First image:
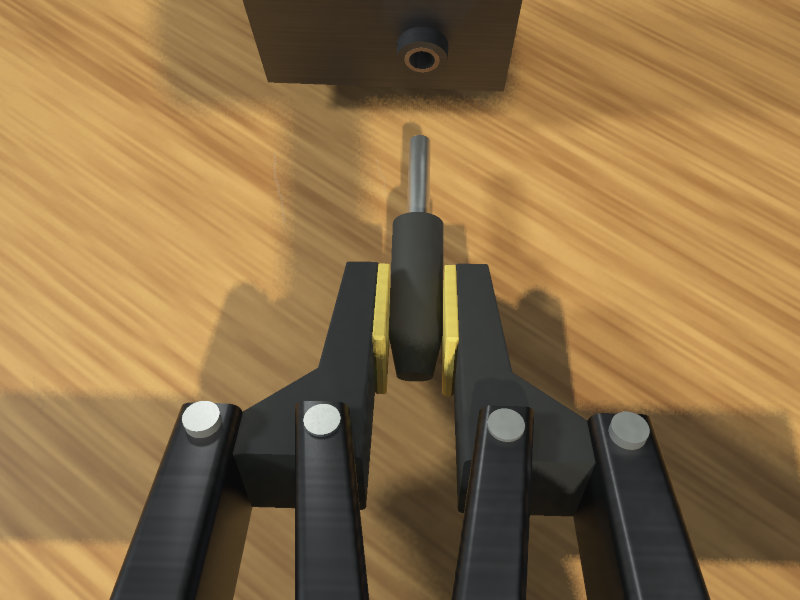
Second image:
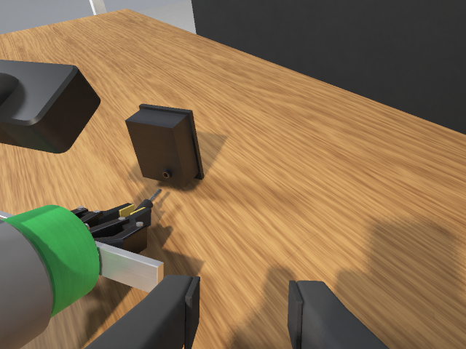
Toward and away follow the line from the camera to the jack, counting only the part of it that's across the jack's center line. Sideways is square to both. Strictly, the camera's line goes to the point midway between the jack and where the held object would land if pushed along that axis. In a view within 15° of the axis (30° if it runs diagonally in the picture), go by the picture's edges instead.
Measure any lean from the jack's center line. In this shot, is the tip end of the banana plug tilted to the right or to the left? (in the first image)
It's tilted to the left.
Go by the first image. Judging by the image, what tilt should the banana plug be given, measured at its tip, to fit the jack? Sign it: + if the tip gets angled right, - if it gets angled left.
2°
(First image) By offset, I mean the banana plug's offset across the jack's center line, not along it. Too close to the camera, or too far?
Too far.
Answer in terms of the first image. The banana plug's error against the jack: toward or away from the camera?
Away
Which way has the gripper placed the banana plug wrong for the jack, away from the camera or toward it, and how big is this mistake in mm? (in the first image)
Away from the camera, 8.0 mm.
